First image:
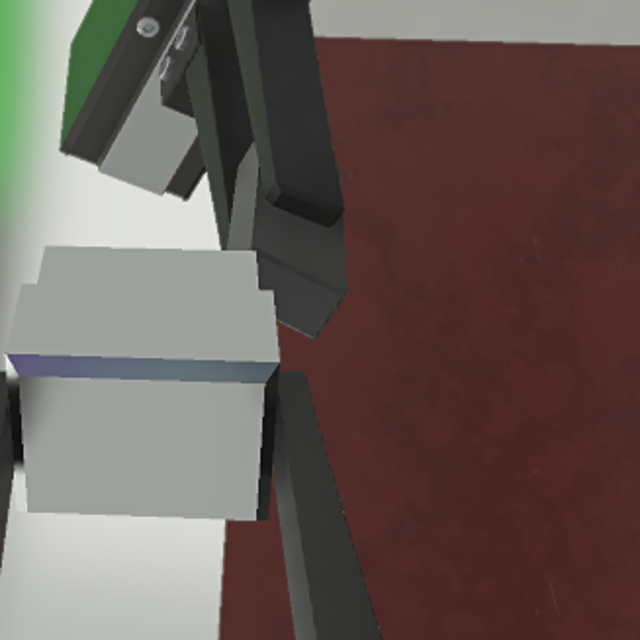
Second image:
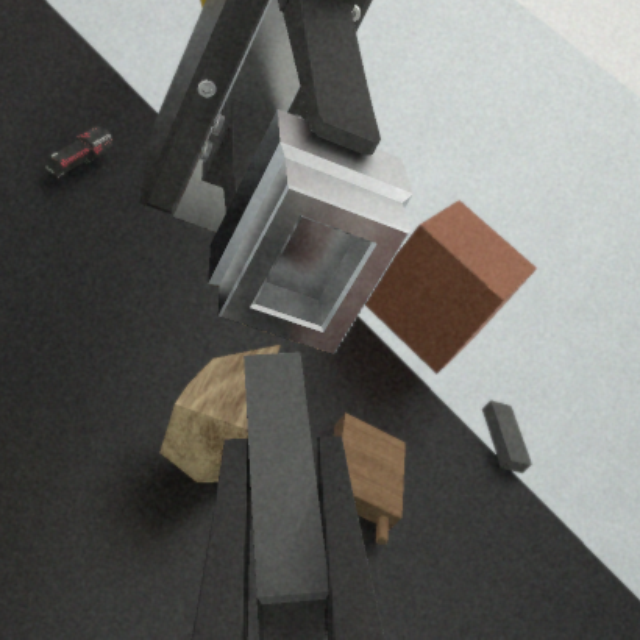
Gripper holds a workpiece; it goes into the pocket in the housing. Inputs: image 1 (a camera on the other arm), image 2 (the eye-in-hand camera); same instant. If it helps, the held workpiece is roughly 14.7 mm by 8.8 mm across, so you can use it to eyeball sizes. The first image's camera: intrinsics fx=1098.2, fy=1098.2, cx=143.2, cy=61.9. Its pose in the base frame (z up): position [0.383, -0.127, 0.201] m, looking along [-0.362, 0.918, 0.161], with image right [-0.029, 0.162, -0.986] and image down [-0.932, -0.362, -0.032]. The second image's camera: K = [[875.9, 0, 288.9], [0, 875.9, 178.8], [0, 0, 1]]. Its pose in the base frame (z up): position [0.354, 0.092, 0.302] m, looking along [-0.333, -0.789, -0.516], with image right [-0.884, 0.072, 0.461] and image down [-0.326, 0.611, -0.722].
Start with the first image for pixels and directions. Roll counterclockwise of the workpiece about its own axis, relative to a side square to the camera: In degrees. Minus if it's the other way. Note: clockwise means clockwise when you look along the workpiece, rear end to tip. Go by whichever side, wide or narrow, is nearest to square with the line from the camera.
26.7

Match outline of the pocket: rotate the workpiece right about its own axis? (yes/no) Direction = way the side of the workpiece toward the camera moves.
no

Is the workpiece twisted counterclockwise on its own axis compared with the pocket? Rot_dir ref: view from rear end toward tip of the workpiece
yes

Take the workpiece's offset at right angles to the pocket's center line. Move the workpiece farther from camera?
No

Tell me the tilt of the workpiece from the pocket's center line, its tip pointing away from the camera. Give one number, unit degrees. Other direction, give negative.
-5.2

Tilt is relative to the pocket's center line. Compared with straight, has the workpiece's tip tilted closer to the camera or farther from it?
Closer to the camera.

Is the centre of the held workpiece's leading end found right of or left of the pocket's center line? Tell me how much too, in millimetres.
right, 17.8 mm

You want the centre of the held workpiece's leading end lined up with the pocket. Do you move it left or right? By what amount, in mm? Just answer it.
left, 17.8 mm

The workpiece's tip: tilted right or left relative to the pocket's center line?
left
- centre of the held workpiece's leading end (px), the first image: (283, 295)
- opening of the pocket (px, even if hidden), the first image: (150, 311)
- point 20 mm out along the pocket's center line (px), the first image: (155, 223)
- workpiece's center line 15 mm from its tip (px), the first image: (285, 239)
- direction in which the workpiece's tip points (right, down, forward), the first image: [-0.14, 0.36, -0.92]
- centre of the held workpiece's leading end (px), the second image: (272, 382)
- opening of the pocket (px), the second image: (312, 276)
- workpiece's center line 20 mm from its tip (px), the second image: (282, 491)
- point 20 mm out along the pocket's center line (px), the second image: (322, 362)
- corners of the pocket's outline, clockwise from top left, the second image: (302, 219), (372, 245), (321, 328), (254, 306)
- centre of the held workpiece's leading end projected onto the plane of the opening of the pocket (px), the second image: (271, 359)
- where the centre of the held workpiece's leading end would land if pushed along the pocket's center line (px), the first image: (286, 322)

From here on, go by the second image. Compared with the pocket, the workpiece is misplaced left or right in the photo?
Left

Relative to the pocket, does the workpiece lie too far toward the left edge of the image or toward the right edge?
It lies too far toward the left edge.
